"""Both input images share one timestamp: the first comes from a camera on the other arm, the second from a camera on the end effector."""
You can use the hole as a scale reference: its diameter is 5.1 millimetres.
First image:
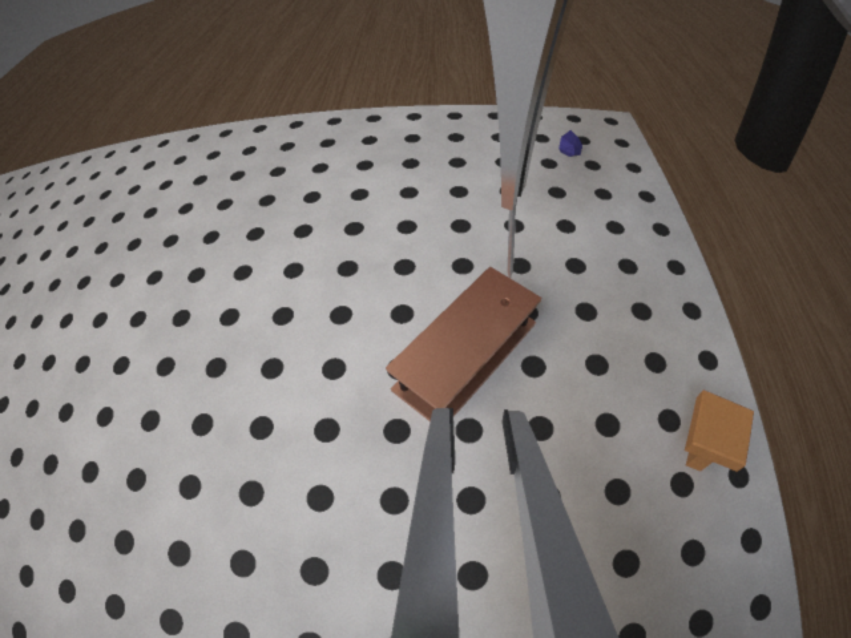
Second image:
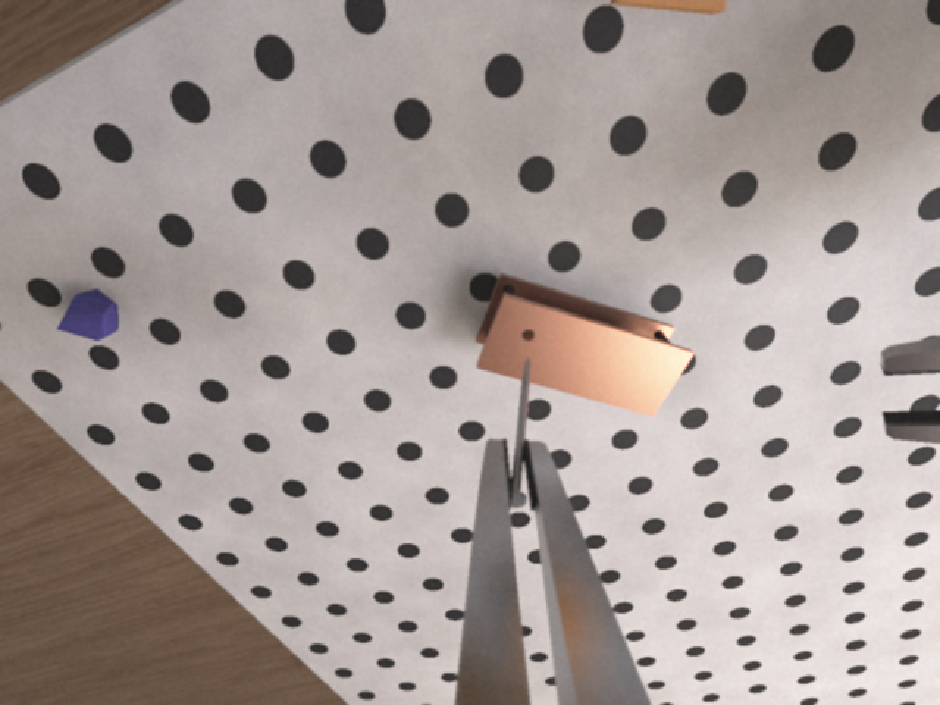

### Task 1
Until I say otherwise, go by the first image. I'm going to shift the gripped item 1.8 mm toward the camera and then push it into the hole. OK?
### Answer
No. Tilt the gripped item's tail end 4° right and 10° toward the camera, pivoting on its leading end. Then make that move, and push it straight in.
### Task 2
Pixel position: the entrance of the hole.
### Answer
[505, 302]
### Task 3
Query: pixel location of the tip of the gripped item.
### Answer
[509, 278]
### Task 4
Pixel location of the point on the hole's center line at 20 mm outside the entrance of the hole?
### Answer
[508, 278]
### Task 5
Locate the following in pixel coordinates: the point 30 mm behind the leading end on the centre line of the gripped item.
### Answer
[511, 230]
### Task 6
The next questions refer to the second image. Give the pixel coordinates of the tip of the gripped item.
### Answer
[528, 357]
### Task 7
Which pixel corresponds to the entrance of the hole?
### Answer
[528, 335]
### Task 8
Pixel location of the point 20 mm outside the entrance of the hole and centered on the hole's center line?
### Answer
[533, 359]
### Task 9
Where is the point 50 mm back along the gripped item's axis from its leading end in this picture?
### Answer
[518, 454]
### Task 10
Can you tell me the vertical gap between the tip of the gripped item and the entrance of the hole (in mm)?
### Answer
18.3 mm
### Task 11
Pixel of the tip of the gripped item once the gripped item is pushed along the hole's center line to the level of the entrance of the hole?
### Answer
[523, 335]
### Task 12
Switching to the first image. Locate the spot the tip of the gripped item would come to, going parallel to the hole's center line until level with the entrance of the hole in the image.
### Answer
[506, 299]
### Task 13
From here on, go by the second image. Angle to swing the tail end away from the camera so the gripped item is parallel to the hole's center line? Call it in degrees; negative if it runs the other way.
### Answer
-4
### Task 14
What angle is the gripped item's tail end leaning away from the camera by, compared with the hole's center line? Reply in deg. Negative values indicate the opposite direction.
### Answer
4
